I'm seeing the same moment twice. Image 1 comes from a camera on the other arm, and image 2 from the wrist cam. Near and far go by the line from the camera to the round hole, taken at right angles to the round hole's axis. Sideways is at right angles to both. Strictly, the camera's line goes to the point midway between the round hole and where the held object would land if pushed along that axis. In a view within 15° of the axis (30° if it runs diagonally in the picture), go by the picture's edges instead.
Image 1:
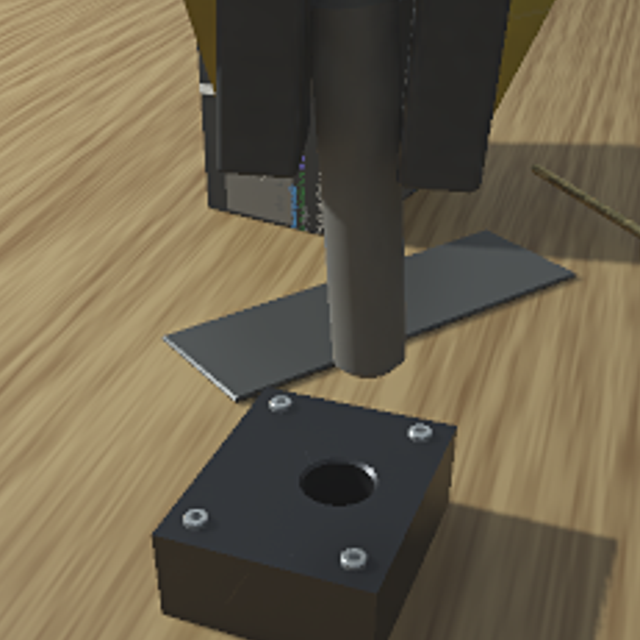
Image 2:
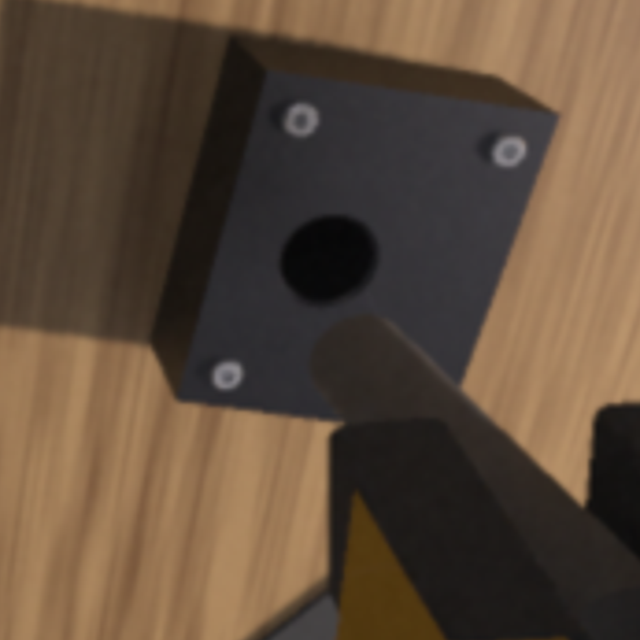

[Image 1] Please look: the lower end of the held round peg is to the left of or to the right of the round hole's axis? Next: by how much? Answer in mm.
right, 4.6 mm

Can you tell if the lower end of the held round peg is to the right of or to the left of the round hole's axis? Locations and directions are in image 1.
right

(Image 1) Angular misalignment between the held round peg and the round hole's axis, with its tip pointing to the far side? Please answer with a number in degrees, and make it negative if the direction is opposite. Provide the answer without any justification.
0

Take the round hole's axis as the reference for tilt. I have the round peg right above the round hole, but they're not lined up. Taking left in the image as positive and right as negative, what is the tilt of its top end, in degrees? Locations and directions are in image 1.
4°

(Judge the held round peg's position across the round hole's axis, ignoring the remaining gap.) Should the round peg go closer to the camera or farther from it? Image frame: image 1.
Closer
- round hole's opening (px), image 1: [338, 481]
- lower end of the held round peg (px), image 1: [369, 364]
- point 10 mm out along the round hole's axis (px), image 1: [339, 433]
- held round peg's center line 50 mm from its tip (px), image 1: [353, 21]
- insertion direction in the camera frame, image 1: [0.03, 0.77, 0.63]
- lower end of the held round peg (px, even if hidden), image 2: [351, 352]
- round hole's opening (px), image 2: [327, 261]
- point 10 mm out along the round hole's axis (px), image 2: [354, 293]
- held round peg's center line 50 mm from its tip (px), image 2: [603, 623]
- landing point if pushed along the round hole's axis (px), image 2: [293, 275]
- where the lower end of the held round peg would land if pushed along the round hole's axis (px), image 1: [365, 477]

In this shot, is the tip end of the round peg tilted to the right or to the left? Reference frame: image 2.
It's tilted to the left.

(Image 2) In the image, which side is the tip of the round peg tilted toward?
Left
